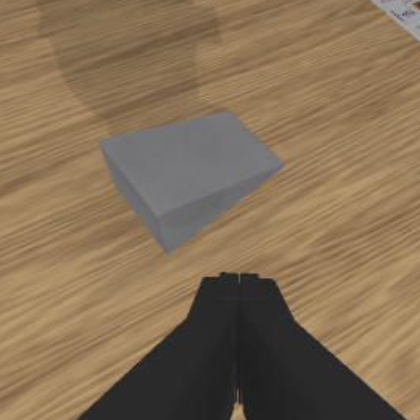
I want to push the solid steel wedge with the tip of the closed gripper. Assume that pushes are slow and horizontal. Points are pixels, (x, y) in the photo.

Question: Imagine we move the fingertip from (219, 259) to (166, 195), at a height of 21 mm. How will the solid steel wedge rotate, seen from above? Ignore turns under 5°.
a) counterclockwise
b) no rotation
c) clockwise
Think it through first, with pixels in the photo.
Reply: In the photo, it goes mostly up.
The center of mass is at (182, 174). Projected to the push's height, it's at (181, 164).
The push's line passes left of the center of mass.
Pushing up, left of the center of mass, turns it clockwise.
Answer: c
